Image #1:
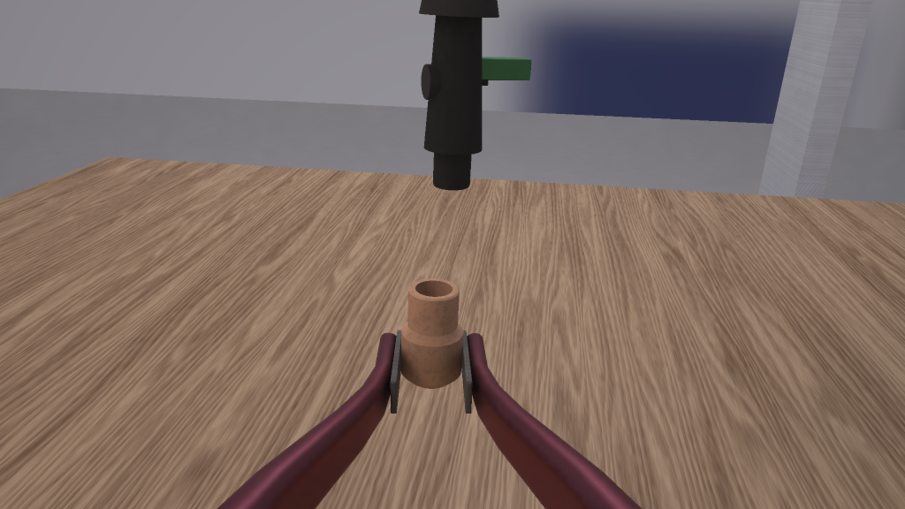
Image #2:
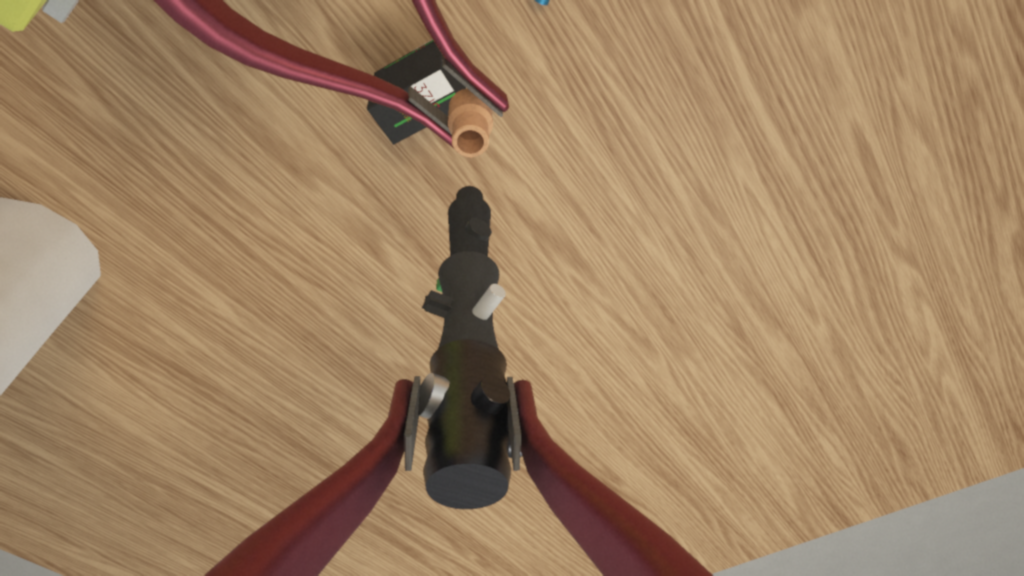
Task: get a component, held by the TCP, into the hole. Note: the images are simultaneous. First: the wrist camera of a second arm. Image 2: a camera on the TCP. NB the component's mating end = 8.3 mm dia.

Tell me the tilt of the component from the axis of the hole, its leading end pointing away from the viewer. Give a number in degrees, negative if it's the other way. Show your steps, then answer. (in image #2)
Leading end at (469, 196)
50 mm back along its center line: (468, 312)
If it were straight, that would be at (468, 312)
The difference has a component of 0.0 px away from the viewer
At about 2.84 px/mm, that's 0.0 / 2.84 = 0.0 mm
Its rear end leans asin(0.0 / 50) = 0° that way
Final answer: 0

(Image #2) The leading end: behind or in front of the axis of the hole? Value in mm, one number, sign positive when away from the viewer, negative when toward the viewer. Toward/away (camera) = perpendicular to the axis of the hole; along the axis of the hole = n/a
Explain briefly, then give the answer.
Image #2: leading end at (469, 196), hole at (470, 142)
Image #1: leading end at (451, 185), hole at (434, 288)
Let g be the gap along the axis, d the offset away from image #2's camera, and s the offset to the right in image #2
s ≈ -0.1 mm
In image #2 it looks 16.2 mm out along the axis: 0.52 g + 0.86 d = 16.2
In image #1 it looks 23.2 mm out along the axis: 0.9 g + 0.3 d + 0.3 s = 23.2
Solving: g = 24.5 mm, d = 4.0 mm
Final answer: 4.0
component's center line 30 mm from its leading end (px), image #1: (457, 45)
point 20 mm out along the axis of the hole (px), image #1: (437, 207)
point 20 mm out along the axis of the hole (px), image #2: (470, 176)
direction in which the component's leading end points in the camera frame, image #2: [-0.04, -0.68, 0.74]
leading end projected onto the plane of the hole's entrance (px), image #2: (469, 153)
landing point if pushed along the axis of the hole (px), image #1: (446, 283)
